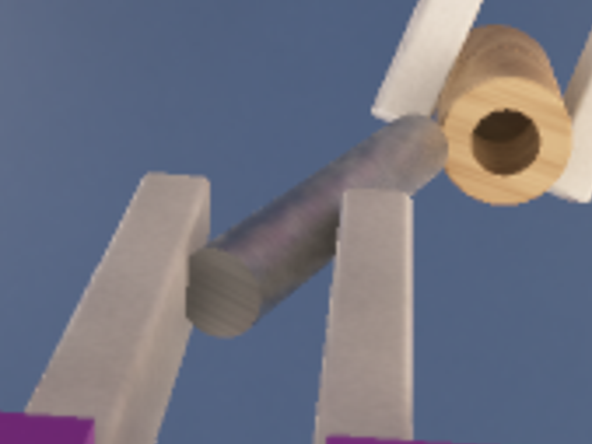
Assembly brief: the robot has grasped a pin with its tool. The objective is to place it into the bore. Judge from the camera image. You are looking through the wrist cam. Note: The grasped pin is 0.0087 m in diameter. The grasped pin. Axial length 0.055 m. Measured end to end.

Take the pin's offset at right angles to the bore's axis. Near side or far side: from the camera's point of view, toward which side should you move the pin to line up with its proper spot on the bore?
Far side

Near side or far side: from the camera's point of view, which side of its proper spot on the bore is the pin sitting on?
Near side

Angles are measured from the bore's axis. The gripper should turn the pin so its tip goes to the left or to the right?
So the tip goes to the left.

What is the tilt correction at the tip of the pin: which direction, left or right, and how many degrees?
Left, 19°

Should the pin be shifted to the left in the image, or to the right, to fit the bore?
It should be shifted to the right.

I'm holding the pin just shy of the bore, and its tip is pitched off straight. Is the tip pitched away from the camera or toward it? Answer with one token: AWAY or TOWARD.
AWAY
